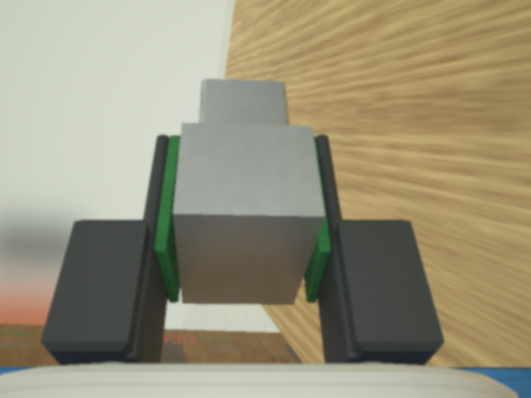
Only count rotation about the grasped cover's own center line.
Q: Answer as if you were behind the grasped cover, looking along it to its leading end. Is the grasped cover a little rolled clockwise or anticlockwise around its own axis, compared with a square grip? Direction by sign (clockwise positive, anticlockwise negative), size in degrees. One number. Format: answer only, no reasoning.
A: 3
